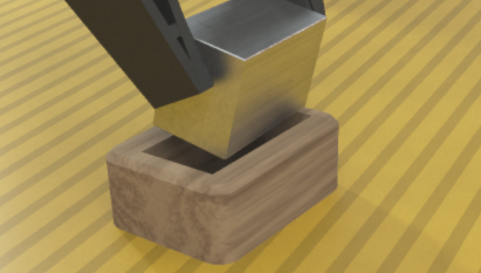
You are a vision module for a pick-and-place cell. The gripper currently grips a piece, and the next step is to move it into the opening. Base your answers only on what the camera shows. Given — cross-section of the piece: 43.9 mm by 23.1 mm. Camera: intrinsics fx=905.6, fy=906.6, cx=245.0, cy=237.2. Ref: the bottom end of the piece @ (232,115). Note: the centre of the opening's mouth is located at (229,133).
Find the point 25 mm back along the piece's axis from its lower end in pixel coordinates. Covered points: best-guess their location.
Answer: (249,32)

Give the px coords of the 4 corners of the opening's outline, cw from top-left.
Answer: (141,151), (243,98), (312,115), (212,174)

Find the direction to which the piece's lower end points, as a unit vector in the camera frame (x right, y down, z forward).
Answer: [-0.18, 0.80, 0.57]

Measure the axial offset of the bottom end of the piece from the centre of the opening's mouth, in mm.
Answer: 4 mm

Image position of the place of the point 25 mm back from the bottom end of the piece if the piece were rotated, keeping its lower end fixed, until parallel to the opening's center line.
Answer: (228,27)

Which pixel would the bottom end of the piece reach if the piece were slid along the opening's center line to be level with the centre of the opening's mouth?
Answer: (233,128)

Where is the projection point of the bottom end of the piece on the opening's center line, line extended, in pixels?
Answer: (229,120)

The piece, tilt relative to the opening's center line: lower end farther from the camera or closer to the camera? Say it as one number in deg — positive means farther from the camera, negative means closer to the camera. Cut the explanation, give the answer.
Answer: 6

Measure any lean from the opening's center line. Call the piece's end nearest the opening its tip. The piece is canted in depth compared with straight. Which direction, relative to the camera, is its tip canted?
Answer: Away from the camera

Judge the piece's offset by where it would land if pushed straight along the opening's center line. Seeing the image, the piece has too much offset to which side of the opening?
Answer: The right

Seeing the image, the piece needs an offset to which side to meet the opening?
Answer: The left

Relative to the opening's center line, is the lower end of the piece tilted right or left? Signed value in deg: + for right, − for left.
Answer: -12

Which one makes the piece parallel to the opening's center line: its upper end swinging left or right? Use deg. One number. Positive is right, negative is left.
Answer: -12

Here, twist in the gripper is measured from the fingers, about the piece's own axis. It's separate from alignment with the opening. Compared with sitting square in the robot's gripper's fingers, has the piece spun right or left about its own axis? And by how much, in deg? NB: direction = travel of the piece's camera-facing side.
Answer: Right, 4°

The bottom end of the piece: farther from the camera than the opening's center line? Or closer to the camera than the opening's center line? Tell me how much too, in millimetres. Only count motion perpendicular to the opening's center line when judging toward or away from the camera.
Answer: Farther, 3 mm

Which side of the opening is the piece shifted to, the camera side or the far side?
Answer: The far side, 3 mm.

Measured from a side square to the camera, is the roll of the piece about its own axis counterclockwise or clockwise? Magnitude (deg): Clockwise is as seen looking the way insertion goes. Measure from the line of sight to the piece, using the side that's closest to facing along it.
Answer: Clockwise, 27°

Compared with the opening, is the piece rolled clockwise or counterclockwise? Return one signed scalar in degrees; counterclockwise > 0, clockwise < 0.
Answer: 6

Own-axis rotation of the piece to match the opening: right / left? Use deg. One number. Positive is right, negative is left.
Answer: -6
